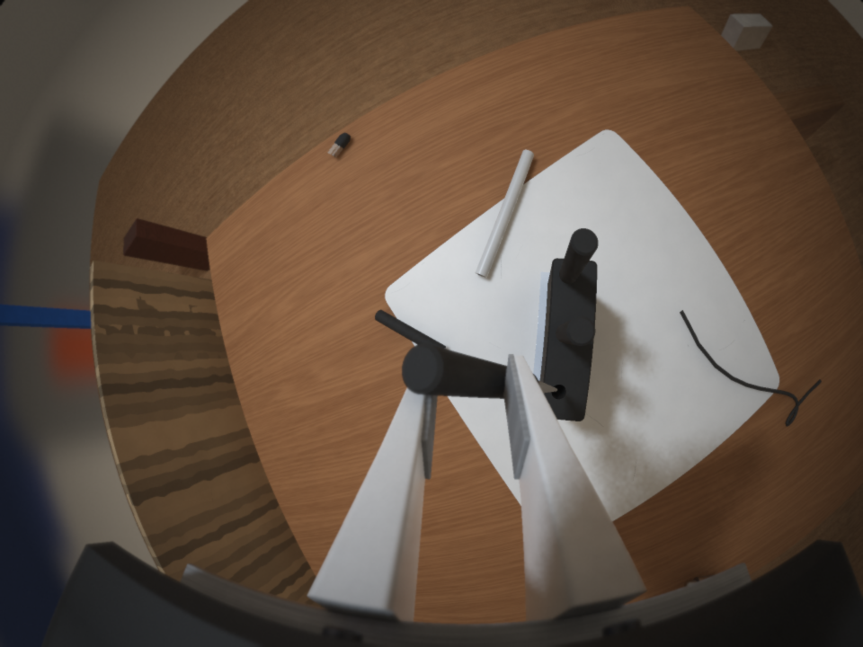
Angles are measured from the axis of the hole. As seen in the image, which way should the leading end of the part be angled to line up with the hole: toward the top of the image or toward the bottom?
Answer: top

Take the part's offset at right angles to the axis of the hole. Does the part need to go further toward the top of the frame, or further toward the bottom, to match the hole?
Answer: Further toward the bottom

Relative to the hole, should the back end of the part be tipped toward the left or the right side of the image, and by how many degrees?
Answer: Toward the right side, 17 degrees

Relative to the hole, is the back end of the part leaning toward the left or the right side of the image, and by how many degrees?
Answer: Toward the left side, 17 degrees

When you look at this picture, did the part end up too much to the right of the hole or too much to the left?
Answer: left

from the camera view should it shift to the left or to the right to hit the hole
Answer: to the right
